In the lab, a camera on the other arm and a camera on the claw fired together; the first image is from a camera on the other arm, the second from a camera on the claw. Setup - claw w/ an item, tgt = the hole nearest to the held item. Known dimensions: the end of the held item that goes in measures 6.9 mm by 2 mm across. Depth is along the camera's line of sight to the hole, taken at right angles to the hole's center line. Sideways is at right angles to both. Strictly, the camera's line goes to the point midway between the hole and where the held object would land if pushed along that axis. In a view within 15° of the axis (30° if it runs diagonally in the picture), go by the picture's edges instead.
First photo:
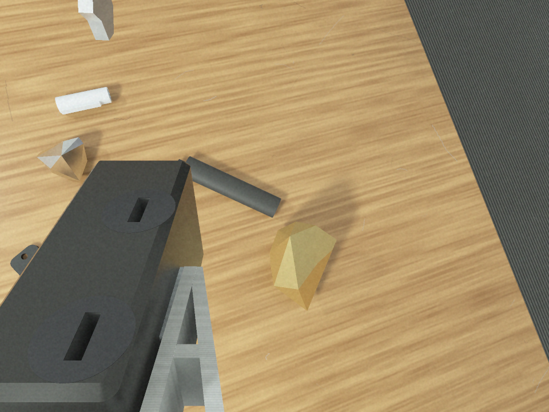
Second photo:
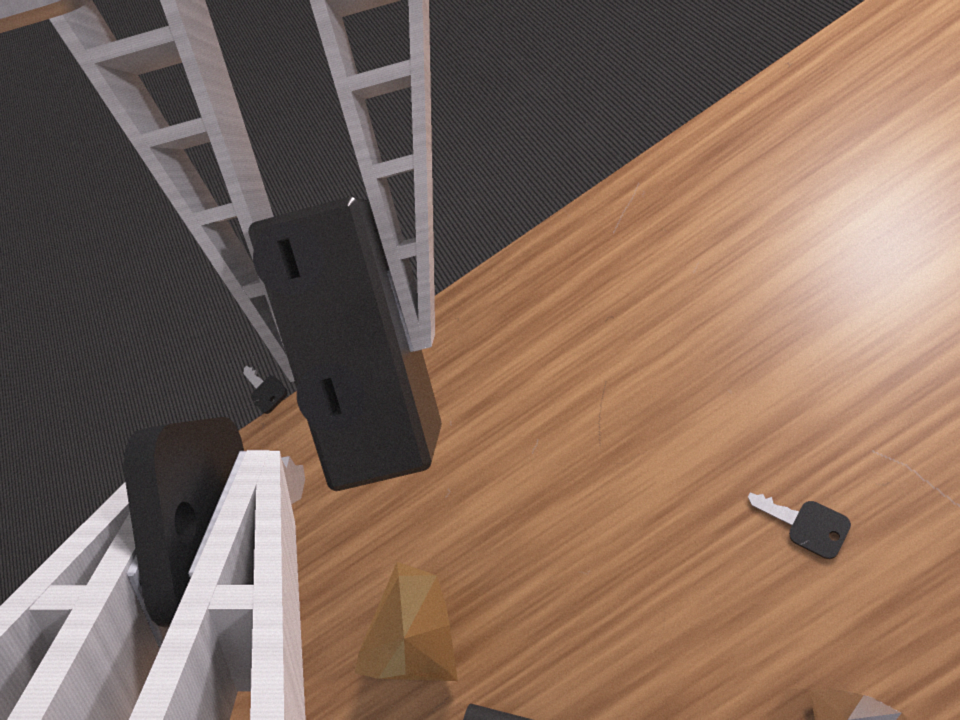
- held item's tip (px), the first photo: (104, 36)
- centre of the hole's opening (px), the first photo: (139, 209)
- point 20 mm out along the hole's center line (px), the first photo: (111, 104)
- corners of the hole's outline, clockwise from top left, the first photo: (138, 197), (150, 197), (139, 222), (127, 222)
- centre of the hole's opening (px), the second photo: (330, 397)
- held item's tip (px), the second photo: (297, 473)
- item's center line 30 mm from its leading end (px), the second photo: (199, 512)
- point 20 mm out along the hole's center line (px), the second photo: (301, 427)
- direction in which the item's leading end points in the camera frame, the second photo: [0.08, 0.02, 1.00]
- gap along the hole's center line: 28.5 mm
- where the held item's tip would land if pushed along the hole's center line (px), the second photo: (339, 419)
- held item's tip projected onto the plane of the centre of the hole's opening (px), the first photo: (143, 194)
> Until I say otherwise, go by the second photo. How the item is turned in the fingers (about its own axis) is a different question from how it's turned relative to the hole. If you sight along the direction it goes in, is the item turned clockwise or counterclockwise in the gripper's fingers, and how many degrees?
Counterclockwise, 10 degrees
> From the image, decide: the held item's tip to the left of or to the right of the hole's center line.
right
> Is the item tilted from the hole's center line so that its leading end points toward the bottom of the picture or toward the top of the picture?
down
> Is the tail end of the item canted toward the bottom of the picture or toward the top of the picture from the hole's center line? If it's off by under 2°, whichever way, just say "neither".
up
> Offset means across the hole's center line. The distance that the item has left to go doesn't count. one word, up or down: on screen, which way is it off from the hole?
down
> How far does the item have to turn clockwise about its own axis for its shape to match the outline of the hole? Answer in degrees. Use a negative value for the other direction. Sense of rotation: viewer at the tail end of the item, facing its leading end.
-4
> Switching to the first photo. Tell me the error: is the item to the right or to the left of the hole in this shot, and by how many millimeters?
To the right, 1.5 millimeters
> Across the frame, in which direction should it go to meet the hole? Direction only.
left
